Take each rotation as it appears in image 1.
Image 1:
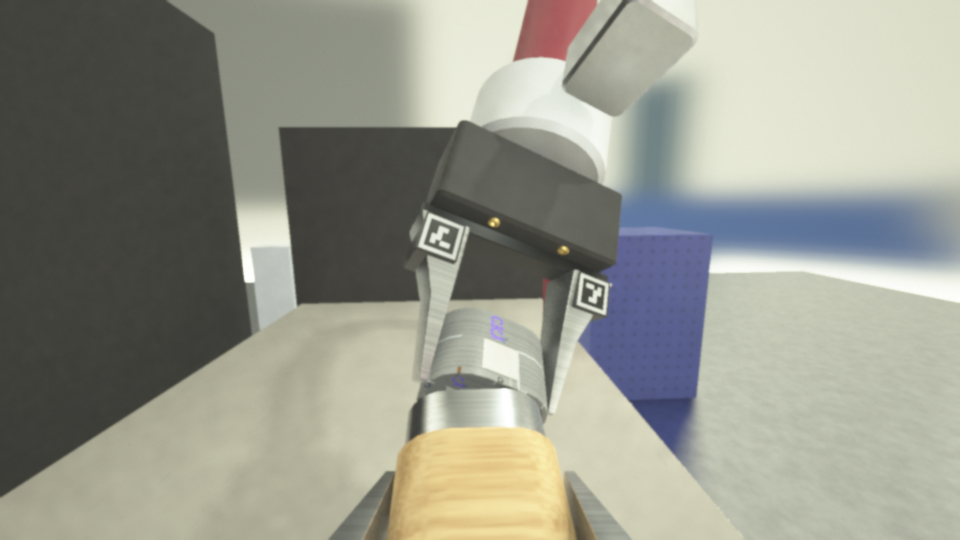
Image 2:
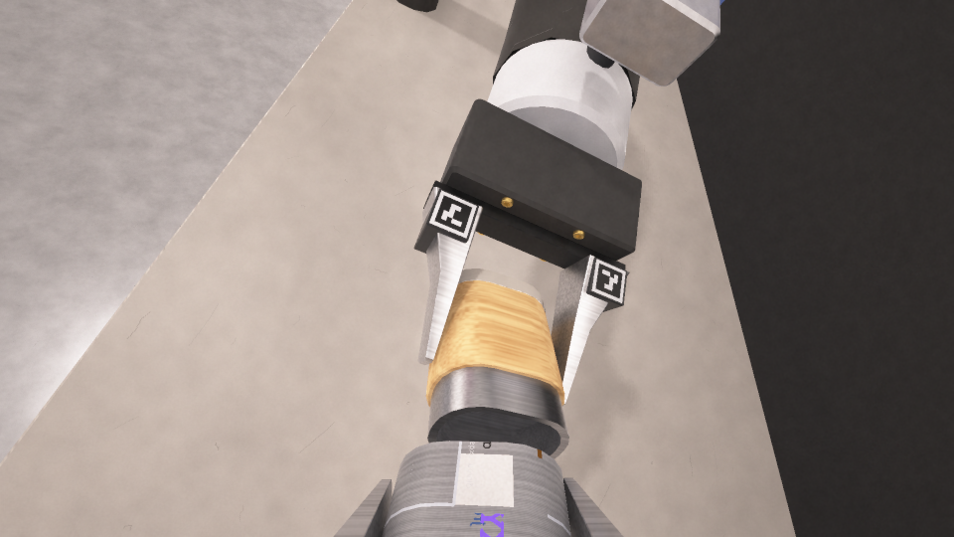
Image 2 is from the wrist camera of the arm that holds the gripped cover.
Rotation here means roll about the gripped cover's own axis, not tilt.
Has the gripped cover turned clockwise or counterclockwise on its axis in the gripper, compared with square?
clockwise
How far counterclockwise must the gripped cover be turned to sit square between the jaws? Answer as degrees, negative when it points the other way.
3
